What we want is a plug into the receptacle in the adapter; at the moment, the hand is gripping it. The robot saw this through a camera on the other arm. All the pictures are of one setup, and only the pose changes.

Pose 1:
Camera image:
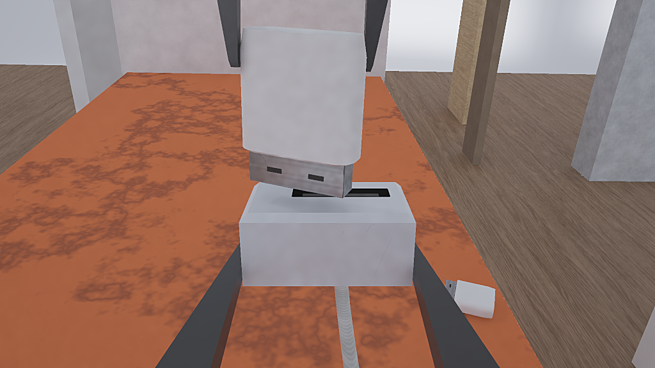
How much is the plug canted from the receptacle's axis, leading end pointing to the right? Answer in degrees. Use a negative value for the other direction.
-2

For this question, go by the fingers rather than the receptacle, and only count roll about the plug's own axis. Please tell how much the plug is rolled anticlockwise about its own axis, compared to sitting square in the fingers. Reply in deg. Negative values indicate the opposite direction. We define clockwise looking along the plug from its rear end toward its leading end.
-22

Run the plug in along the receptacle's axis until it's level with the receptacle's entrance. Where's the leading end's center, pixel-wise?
[300, 202]

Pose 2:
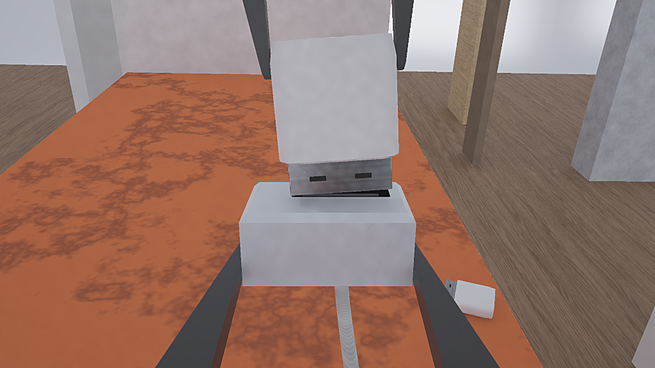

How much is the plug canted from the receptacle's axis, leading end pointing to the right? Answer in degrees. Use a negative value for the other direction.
+4

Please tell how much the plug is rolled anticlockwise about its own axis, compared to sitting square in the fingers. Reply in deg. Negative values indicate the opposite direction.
0

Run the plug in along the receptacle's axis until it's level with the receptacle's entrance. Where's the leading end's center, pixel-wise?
[340, 200]

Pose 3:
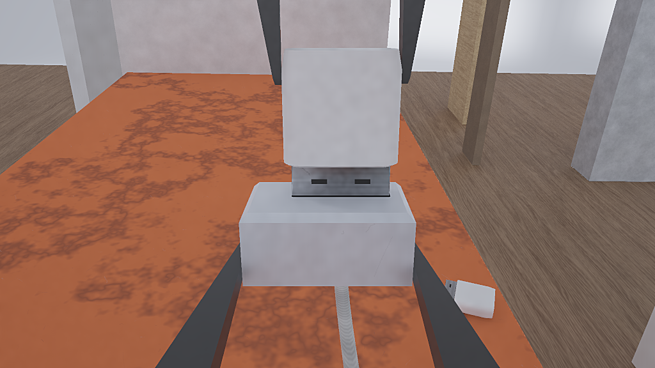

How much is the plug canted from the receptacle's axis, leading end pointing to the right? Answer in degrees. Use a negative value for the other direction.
0

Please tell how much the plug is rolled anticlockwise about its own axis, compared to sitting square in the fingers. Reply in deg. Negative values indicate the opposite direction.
-4

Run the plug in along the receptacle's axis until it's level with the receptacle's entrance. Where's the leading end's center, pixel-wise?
[340, 192]

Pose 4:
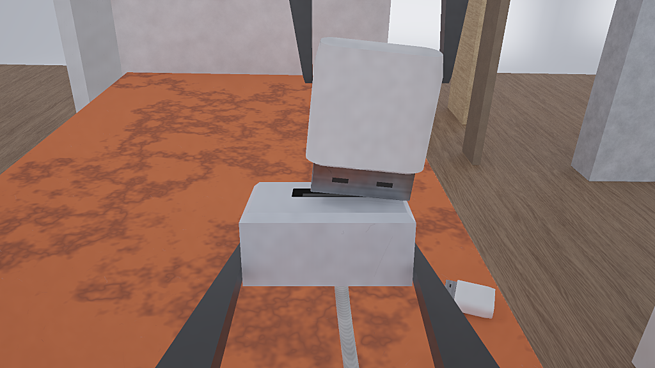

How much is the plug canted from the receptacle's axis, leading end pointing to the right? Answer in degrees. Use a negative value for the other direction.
-6

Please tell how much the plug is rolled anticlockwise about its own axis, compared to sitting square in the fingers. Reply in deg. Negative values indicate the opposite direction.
0

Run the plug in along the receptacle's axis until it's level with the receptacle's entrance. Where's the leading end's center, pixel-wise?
[359, 197]

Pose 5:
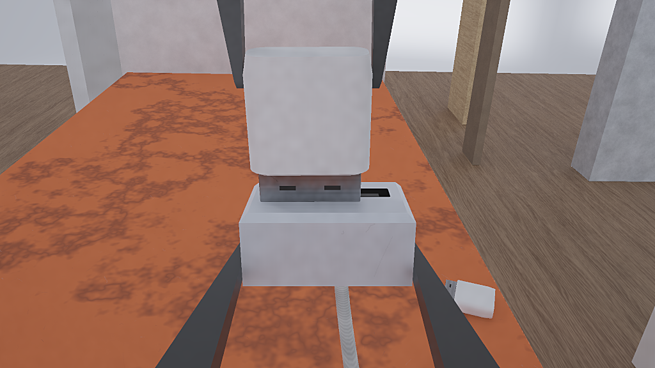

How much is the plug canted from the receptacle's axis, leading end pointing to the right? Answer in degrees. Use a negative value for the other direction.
0

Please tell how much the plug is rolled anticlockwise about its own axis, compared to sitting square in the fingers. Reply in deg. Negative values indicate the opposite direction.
0

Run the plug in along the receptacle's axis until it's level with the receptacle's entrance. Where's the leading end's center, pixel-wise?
[310, 198]

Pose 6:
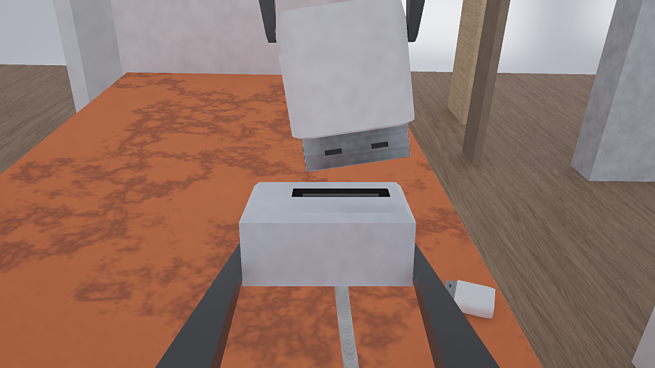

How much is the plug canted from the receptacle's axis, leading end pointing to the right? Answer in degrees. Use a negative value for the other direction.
+8

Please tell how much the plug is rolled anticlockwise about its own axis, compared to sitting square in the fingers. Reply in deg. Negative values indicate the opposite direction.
0

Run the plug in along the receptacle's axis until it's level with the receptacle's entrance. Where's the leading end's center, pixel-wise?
[356, 202]

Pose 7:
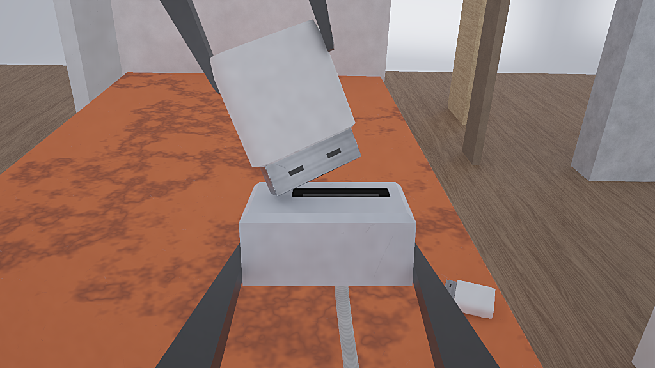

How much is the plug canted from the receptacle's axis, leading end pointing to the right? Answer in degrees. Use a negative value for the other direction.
+21

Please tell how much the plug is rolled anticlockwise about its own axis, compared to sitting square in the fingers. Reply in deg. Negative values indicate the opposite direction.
+24

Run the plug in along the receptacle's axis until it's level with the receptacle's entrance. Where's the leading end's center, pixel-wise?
[316, 192]

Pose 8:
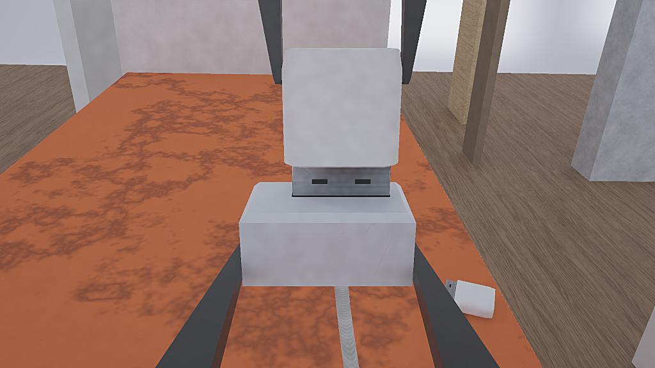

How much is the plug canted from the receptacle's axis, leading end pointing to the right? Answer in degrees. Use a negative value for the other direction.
0

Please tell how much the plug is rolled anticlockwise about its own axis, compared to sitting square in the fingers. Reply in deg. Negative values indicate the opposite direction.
0

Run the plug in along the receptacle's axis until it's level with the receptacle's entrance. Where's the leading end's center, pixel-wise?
[340, 192]
